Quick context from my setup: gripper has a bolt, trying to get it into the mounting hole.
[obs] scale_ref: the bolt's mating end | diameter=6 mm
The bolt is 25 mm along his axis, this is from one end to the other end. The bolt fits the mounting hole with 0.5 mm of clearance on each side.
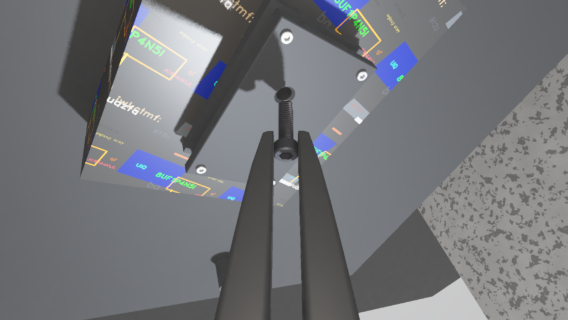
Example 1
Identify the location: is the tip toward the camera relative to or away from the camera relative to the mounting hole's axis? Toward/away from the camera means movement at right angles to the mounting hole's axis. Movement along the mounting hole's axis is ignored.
toward

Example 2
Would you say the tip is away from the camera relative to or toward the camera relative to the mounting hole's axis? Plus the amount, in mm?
toward, 2.2 mm

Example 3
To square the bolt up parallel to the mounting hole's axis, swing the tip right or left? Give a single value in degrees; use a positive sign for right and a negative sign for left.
-17
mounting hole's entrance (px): (284, 95)
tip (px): (285, 104)
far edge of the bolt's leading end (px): (287, 109)
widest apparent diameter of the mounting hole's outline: 16 px
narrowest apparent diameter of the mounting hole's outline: 12 px
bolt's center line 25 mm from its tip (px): (286, 155)
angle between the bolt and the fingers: 0°
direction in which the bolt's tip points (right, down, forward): [0.00, -0.84, 0.55]
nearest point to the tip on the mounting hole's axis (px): (289, 106)
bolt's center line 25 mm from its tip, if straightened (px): (304, 148)
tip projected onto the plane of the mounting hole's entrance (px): (280, 93)
